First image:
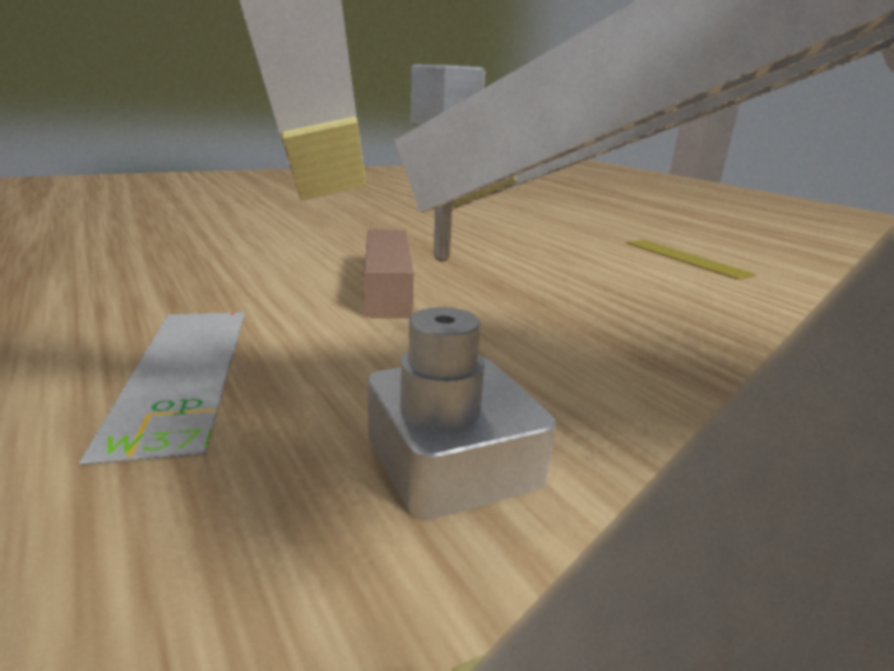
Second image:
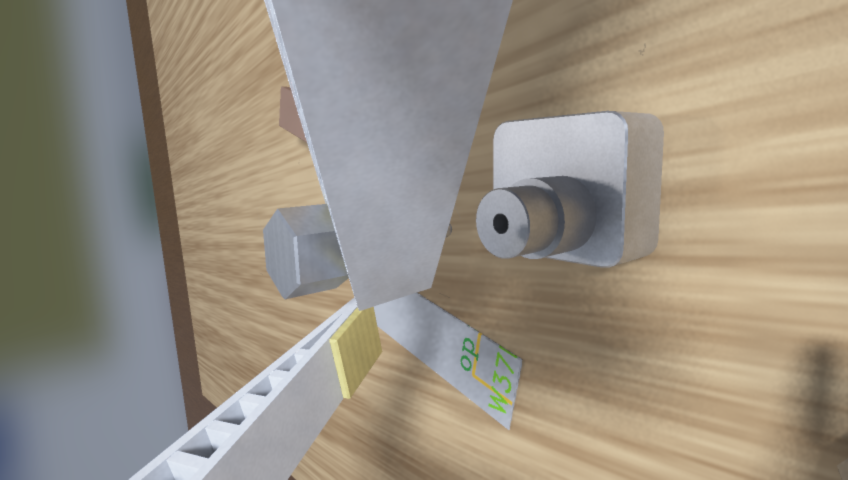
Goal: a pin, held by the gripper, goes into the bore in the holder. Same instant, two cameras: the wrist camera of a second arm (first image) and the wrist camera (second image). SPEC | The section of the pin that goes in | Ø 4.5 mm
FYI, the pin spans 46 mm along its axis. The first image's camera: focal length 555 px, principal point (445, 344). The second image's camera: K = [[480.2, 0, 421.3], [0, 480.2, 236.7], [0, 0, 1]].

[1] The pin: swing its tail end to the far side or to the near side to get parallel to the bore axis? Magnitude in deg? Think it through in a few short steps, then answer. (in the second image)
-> Tip at (449, 228)
30 mm back along its center line: (349, 244)
If it were straight, that would be at (349, 243)
The difference has a component of 0.3 px to the far side
At about 2.27 px/mm, that's 0.3 / 2.27 = 0.1 mm
Its tail end leans asin(0.1 / 30) = 0° that way
Final answer: 0 deg
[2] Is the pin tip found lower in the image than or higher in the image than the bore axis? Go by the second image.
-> higher
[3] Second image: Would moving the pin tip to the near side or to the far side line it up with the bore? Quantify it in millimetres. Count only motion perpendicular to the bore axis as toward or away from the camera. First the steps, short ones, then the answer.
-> The second image: tip at (449, 228), bore at (500, 223)
The first image: tip at (441, 261), bore at (444, 319)
Let g be the gap along the axis, d the offset away from the second image's camera, and s the offset downward in the second image
s ≈ -0.9 mm
In the second image it looks 13.0 mm out along the axis: 0.67 g + 0.74 d = 13.0
In the first image it looks 15.2 mm out along the axis: 0.92 g + 0.31 d - 0.23 s = 15.2
Solving: g = 14.9 mm, d = 4.0 mm
Final answer: near side, 4.0 mm
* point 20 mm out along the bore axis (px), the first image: (448, 246)
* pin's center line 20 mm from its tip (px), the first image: (444, 183)
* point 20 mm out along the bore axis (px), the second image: (445, 232)
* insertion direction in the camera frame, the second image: [0.78, -0.13, 0.62]
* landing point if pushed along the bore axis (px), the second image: (489, 222)
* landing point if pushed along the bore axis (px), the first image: (439, 314)
